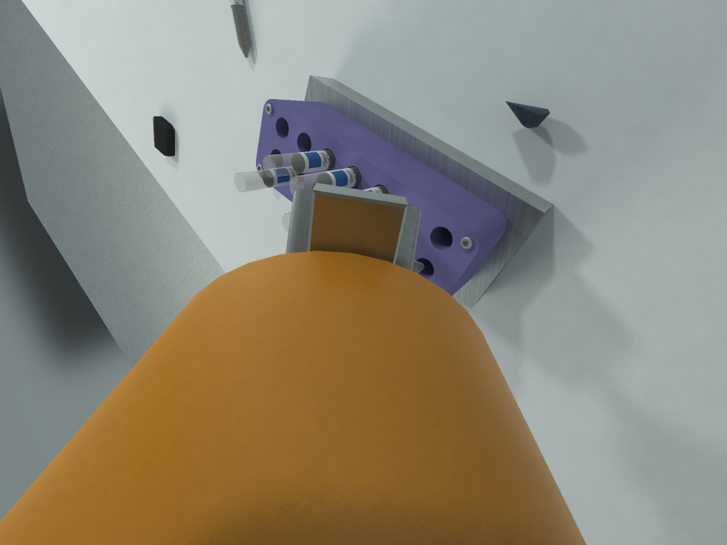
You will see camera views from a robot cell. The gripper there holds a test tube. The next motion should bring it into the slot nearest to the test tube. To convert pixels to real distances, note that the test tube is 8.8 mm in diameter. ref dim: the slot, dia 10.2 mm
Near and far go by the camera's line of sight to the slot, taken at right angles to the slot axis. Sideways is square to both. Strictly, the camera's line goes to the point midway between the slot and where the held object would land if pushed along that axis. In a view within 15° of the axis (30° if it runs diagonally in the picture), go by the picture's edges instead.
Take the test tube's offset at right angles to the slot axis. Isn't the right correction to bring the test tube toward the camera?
No
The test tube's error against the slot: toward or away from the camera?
Toward
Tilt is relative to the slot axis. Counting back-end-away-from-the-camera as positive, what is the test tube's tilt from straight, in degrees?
11 degrees
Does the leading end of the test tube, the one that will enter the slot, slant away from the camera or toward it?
toward
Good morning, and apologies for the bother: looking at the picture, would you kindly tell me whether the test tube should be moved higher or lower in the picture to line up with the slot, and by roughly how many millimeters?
Lower, by 1.3 mm
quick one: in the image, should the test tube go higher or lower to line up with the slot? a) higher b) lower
b
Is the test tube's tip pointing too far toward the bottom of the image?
Yes
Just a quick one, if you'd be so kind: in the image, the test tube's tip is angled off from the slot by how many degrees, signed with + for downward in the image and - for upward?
+18°
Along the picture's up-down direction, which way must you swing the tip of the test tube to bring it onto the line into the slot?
Upward
